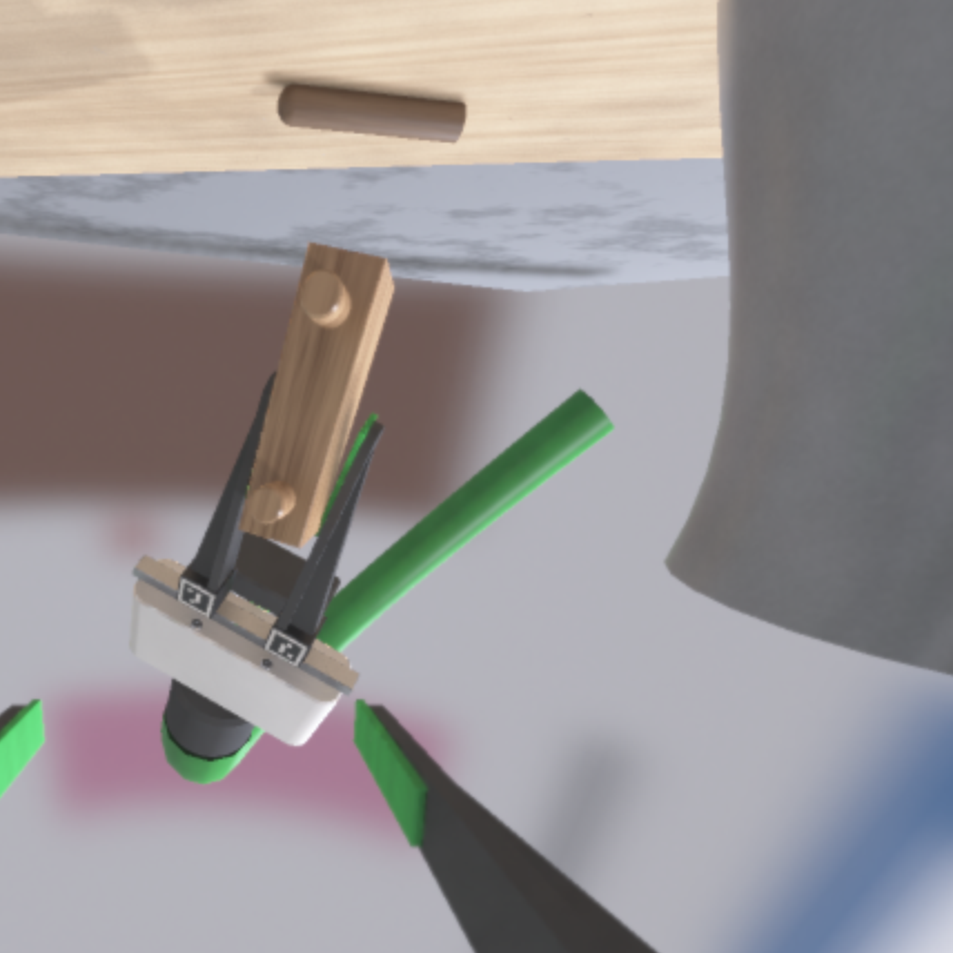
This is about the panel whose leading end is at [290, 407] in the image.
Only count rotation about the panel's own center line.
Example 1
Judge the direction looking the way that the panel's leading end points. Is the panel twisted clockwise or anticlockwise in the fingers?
clockwise
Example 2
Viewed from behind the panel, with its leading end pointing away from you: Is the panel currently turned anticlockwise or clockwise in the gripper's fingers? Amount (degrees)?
10.6° clockwise
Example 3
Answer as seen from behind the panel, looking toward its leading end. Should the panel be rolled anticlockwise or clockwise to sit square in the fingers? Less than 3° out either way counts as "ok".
anticlockwise
